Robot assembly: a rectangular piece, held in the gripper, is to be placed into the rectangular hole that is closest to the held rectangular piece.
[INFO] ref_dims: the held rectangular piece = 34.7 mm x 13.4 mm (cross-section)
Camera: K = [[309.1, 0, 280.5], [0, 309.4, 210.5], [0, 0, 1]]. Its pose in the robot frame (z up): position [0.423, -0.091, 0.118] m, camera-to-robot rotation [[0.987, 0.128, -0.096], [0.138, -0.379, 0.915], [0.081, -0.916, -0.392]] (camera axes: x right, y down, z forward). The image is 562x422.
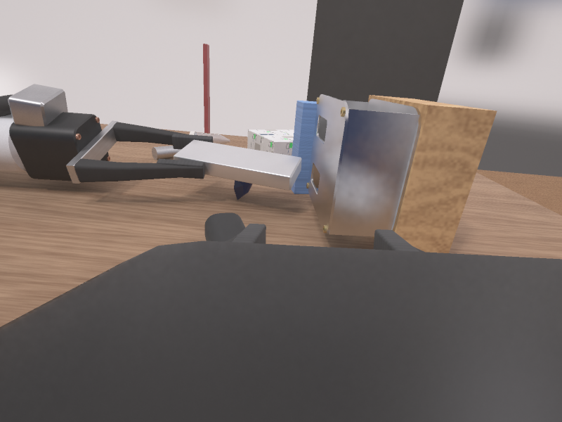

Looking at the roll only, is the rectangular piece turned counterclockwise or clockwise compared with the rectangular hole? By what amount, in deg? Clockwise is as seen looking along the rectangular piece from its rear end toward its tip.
14.9° clockwise
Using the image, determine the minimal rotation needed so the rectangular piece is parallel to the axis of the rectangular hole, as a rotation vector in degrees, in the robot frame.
[0, -1, 19]
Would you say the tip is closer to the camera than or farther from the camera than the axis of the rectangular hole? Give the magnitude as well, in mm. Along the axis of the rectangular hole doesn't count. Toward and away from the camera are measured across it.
Hard to tell from this view: probably between 14.0 mm closer and 5.0 mm farther. A closer look or another angle would help.
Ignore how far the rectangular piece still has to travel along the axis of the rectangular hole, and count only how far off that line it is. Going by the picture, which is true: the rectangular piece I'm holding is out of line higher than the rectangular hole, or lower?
higher
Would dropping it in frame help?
Yes
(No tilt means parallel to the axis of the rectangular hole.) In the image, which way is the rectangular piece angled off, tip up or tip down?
Tip down
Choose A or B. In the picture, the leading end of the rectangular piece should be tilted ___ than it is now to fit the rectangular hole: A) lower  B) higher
B
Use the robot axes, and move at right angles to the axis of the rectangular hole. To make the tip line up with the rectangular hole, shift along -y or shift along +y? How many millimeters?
Unclear from this view: probably between 9.0 mm -y and 2.0 mm +y. I'd look again from closer, or from another side.
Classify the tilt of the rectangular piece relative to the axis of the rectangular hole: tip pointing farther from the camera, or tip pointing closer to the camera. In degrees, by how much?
18.2° closer
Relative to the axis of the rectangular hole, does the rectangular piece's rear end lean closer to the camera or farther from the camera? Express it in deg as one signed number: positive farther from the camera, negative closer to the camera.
+18.2
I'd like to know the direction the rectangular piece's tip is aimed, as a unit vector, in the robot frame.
[0.99, -0.15, -0.02]
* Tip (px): (296, 173)
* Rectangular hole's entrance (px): (314, 177)
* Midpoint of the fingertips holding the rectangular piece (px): (208, 156)
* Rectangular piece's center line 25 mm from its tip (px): (267, 168)
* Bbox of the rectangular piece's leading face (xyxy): [290, 158, 301, 189]
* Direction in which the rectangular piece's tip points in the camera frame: [0.95, 0.20, -0.22]
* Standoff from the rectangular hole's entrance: 15.1 mm
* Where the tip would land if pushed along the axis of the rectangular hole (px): (314, 174)
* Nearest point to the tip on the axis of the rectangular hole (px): (296, 176)
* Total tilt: 19.2°
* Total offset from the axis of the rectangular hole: 3.4 mm
